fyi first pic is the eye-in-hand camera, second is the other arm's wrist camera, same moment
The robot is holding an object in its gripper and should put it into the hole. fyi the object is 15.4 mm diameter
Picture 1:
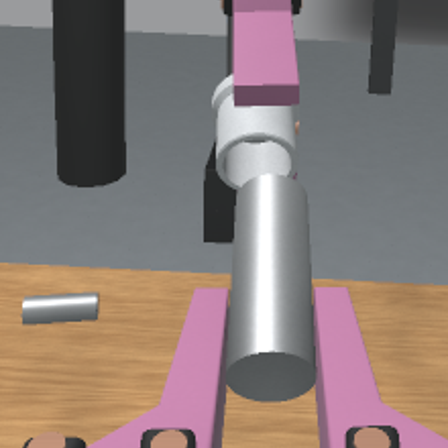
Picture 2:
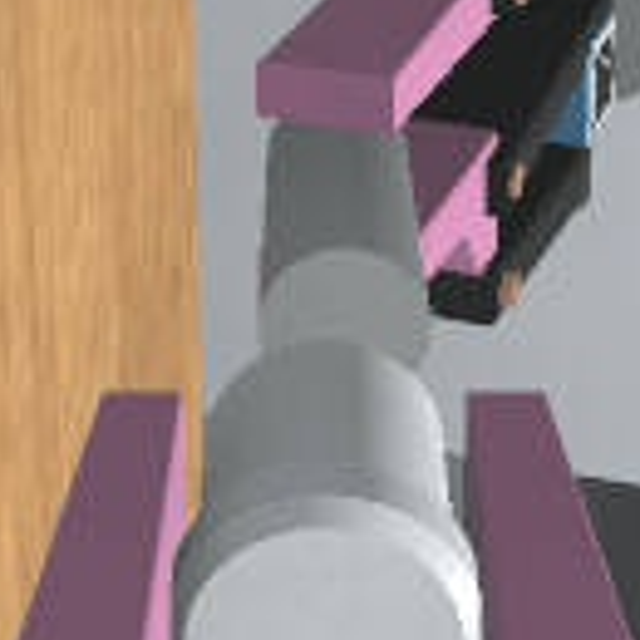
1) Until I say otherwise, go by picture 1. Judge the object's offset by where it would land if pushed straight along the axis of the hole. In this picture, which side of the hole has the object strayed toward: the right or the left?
It has strayed toward the right.

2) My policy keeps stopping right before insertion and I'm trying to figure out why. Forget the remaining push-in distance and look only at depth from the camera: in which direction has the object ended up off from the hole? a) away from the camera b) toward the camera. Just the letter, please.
b
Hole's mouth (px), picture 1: x=257, y=165
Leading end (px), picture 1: x=271, y=199
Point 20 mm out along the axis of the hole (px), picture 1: x=259, y=232
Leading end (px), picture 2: x=344, y=329
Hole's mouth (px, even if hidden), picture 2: x=324, y=442
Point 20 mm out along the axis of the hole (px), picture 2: x=324, y=315
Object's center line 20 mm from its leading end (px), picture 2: x=340, y=231
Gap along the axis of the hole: 13 mm
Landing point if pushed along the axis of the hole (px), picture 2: x=346, y=411
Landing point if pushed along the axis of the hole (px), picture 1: x=269, y=159

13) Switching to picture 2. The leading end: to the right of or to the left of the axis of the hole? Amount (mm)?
2 mm right

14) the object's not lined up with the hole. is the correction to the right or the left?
to the left
